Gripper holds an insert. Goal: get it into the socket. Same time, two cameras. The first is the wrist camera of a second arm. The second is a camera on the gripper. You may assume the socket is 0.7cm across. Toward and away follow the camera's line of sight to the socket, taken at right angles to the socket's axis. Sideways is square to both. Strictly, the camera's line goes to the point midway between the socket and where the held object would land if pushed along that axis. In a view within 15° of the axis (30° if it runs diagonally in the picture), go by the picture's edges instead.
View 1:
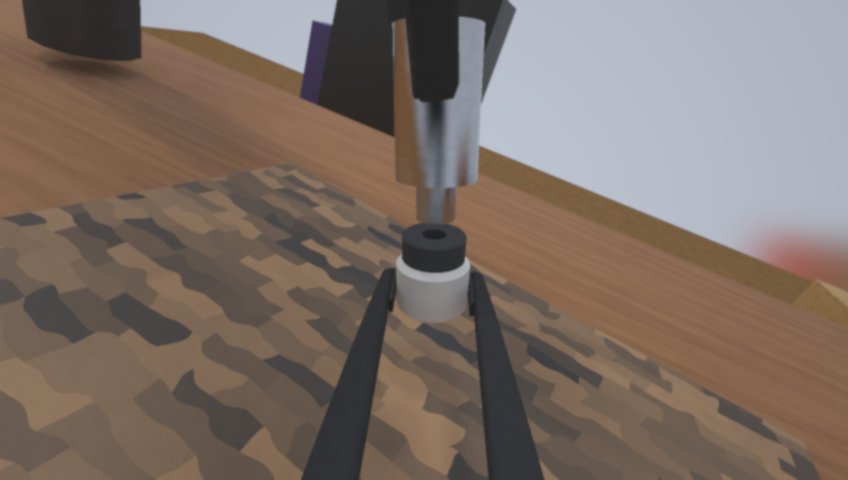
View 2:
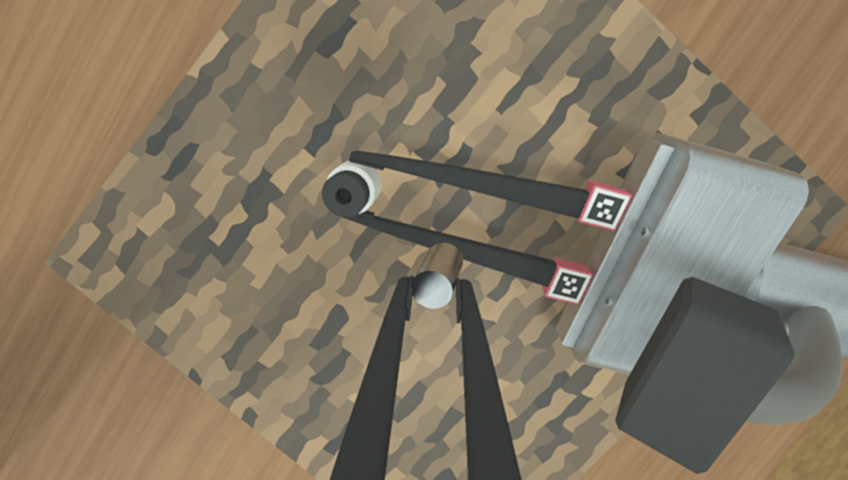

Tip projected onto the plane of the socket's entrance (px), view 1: (430, 340)
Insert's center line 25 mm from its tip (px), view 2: (432, 286)
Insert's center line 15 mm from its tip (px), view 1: (437, 118)
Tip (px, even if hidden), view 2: (448, 252)
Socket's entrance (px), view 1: (434, 234)
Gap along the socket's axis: 23.6 mm
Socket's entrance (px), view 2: (343, 196)
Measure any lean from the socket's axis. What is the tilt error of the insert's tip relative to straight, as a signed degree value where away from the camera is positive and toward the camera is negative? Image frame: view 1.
-6.2°
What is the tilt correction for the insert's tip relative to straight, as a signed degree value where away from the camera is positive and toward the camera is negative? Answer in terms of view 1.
+6.2°
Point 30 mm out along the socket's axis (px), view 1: (438, 124)
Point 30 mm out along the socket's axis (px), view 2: (315, 222)
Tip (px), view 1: (435, 219)
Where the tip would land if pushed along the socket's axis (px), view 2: (452, 228)
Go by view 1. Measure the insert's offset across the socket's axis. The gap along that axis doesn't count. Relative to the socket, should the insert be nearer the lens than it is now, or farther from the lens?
Farther
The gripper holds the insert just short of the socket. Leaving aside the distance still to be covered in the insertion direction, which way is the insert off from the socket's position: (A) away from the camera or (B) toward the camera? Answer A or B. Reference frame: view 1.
B
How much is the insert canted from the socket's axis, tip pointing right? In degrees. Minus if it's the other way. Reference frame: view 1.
1.5
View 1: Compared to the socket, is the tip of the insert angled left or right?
Right.
